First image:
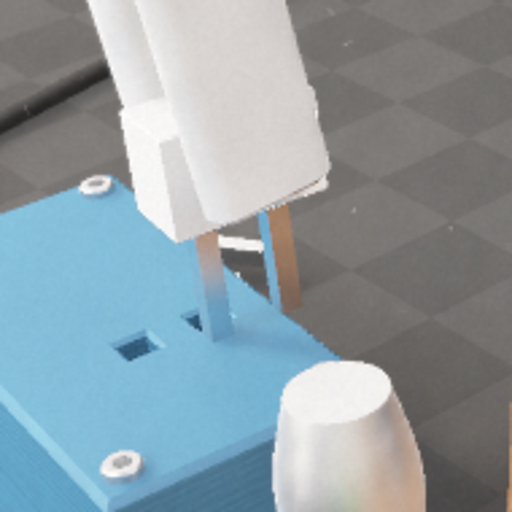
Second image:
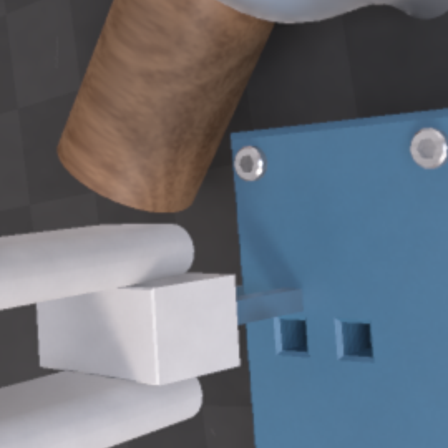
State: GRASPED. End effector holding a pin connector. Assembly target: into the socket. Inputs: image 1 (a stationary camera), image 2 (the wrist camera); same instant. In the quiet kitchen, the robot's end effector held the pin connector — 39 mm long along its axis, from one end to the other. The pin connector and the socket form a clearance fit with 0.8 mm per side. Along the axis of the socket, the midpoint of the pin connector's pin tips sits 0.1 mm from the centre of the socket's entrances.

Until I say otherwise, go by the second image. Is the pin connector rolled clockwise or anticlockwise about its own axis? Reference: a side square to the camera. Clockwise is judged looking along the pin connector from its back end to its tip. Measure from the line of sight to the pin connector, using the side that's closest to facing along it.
Clockwise
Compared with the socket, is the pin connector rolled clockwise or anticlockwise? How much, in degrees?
Clockwise, 2 deg
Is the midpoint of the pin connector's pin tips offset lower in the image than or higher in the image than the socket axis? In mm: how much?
Higher, 8.2 mm
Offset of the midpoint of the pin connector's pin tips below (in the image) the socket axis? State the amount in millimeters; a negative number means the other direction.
-8.2
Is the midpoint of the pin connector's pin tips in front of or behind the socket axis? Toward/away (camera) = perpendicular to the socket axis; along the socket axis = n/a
Behind
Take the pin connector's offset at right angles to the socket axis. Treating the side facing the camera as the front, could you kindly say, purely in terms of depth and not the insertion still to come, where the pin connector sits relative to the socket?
Behind it
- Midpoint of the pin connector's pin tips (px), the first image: x=253, y=319
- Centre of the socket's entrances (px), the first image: x=172, y=330
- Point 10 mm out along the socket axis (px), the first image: x=162, y=275
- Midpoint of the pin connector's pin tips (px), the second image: x=264, y=297
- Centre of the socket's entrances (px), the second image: x=321, y=338
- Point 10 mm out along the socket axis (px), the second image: x=282, y=347
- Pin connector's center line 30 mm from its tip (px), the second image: x=135, y=321
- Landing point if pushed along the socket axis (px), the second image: x=264, y=297
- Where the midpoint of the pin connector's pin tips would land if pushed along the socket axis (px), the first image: x=253, y=320
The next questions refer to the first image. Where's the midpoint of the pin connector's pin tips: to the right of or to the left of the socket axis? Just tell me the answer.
Right
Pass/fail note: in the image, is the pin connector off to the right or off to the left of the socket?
Off to the right
